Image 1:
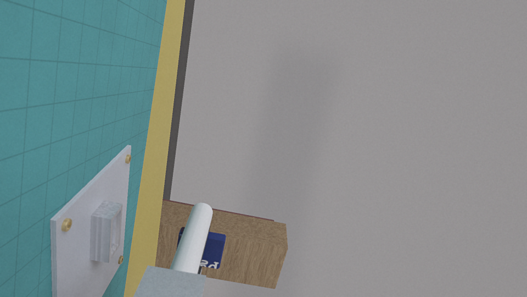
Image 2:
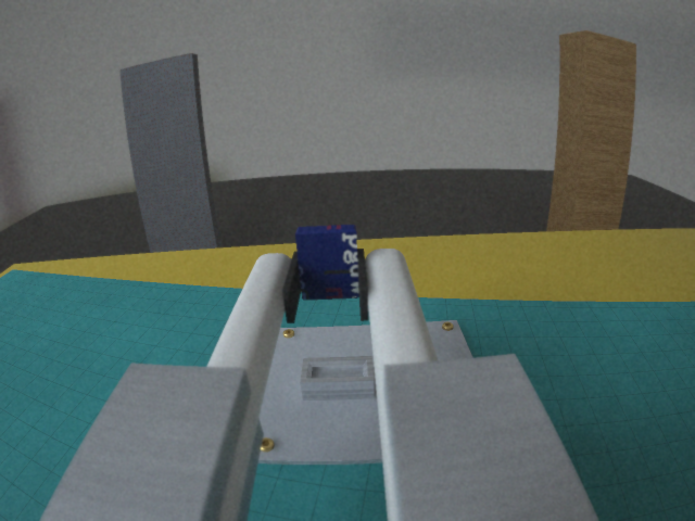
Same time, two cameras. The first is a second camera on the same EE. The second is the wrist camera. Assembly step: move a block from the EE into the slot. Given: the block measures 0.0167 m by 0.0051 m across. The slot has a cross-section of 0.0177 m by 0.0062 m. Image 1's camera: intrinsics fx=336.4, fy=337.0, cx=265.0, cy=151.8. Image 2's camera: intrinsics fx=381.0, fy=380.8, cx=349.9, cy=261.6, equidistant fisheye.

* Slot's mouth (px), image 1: [115, 233]
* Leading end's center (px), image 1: [177, 244]
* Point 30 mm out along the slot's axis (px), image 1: [180, 244]
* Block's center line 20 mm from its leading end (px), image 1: [219, 251]
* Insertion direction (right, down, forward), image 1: [-0.98, -0.20, -0.08]
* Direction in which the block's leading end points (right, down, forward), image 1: [-0.98, -0.20, -0.09]
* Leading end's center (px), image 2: [330, 296]
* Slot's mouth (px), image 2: [337, 368]
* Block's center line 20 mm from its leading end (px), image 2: [326, 233]
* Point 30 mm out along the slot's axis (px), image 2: [331, 292]
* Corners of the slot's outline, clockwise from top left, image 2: [312, 363], [362, 362], [363, 373], [310, 375]
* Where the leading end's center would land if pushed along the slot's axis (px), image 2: [336, 369]
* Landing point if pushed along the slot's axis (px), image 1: [115, 232]
